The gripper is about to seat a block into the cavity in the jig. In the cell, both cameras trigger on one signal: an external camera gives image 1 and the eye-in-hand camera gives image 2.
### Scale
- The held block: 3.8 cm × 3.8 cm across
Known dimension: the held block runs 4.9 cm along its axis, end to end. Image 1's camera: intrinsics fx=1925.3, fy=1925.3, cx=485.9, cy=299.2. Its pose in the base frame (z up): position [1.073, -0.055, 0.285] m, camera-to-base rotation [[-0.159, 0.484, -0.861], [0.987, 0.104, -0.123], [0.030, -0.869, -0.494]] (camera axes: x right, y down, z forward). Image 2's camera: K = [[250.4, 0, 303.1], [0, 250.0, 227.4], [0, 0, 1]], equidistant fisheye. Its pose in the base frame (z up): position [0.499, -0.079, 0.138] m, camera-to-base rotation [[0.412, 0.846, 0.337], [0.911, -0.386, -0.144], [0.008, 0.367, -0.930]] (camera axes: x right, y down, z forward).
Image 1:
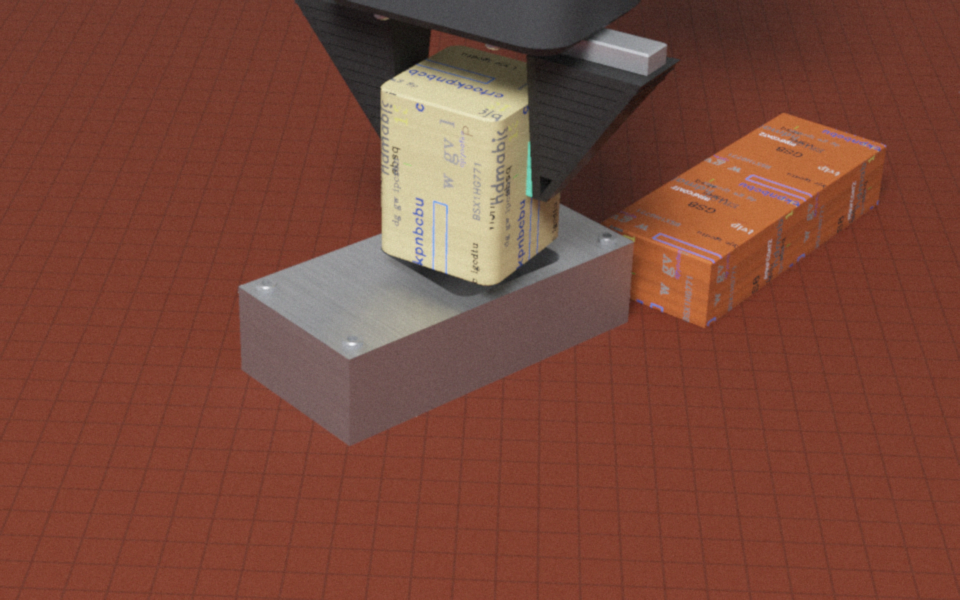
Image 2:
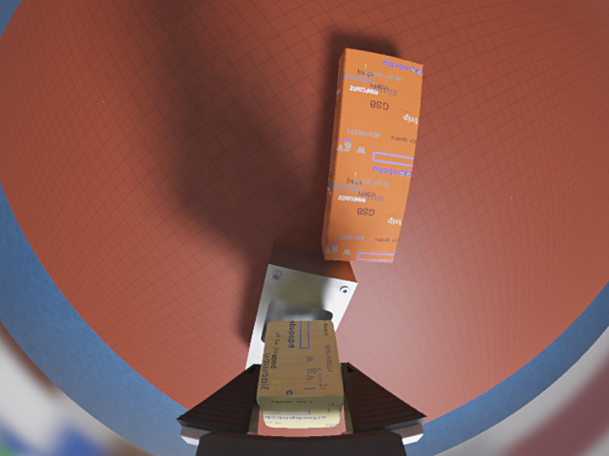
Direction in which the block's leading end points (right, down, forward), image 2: [-0.01, -0.38, 0.93]
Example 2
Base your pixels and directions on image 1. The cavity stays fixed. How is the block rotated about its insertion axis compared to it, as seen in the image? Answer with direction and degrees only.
counterclockwise 16.1 degrees
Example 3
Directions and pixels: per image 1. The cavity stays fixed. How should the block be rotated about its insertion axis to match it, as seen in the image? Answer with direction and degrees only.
clockwise 16.1 degrees
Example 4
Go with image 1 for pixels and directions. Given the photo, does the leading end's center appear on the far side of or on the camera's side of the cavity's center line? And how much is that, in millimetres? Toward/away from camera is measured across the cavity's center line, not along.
Camera's side, 6.3 mm
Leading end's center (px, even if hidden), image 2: [301, 342]
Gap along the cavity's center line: 6.5 mm
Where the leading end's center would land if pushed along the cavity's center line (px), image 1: [470, 263]
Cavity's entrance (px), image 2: [295, 328]
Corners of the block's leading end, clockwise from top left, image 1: [378, 250], [451, 200], [560, 234], [491, 288]
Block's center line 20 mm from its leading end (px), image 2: [301, 368]
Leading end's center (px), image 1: [470, 242]
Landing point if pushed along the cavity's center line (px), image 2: [301, 334]
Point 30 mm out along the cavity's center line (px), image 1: [473, 156]
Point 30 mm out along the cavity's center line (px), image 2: [294, 367]
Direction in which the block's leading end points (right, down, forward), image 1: [-0.02, 0.86, 0.50]
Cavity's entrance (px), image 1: [470, 252]
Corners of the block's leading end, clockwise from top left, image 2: [267, 320], [333, 319], [330, 359], [273, 359]
